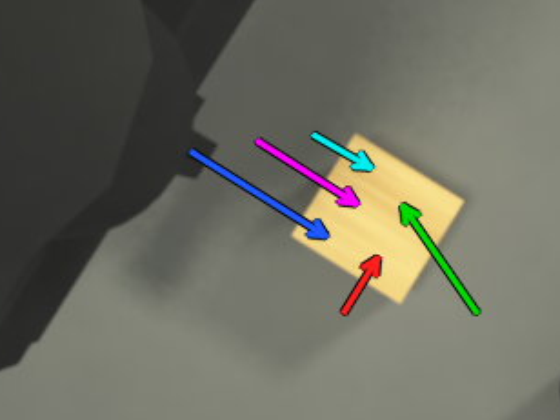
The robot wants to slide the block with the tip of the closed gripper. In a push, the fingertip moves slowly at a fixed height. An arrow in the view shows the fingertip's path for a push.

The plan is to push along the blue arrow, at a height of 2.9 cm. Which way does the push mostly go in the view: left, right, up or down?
right

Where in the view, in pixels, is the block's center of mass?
[379, 219]

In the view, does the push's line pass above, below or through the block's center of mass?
Below it

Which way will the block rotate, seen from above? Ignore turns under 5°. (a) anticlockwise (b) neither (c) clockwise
a
